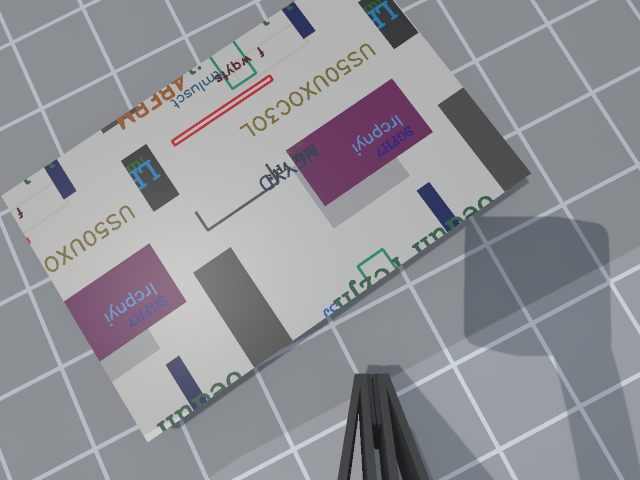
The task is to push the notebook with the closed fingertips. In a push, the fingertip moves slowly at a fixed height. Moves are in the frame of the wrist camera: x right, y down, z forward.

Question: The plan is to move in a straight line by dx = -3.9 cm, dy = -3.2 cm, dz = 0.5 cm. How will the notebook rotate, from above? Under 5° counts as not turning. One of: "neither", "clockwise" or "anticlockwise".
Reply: clockwise

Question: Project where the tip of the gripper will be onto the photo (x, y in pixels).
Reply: (236, 273)

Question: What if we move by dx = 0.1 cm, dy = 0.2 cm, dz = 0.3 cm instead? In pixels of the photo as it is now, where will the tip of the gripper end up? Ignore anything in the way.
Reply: (373, 391)
